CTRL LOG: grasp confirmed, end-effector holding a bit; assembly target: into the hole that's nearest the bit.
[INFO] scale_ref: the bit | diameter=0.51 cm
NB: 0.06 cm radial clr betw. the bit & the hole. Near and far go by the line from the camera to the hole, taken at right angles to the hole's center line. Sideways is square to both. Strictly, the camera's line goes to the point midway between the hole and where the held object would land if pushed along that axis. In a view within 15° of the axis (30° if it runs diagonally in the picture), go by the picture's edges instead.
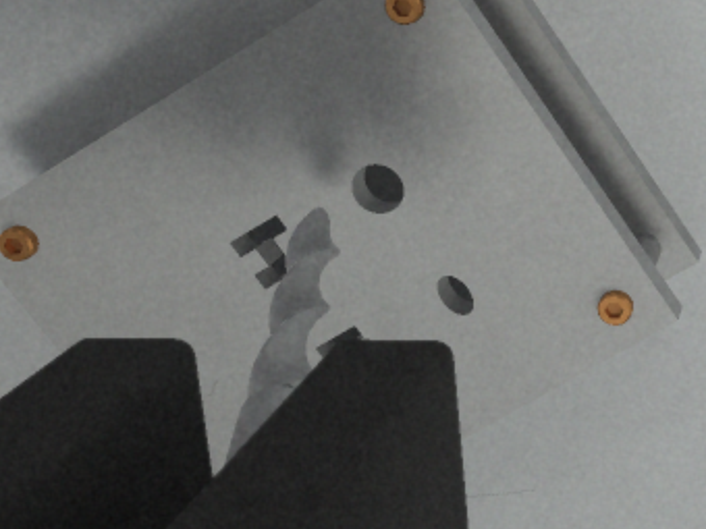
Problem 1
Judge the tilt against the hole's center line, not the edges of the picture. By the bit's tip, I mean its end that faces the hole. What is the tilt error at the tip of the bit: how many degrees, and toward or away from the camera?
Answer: 15° away from the camera

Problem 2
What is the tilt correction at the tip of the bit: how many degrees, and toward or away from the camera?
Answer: 15° toward the camera

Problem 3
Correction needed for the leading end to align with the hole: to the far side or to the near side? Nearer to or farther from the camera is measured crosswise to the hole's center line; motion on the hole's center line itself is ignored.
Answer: near side

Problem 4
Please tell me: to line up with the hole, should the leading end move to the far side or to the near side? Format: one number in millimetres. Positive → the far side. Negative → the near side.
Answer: -1.0

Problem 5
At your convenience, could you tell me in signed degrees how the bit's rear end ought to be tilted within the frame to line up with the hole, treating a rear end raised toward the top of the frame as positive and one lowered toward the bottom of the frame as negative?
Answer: +14°

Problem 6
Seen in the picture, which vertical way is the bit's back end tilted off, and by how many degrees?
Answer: Down, 14°

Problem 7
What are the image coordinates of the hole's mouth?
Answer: (377, 189)

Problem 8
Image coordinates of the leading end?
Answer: (318, 228)

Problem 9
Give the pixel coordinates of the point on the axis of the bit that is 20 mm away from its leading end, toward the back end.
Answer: (299, 313)

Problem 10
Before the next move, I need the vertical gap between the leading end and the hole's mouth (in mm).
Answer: 12.1

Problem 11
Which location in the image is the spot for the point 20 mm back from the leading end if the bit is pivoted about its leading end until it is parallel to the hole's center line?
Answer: (215, 314)

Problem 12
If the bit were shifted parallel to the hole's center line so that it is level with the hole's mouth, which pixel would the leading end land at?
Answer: (366, 188)
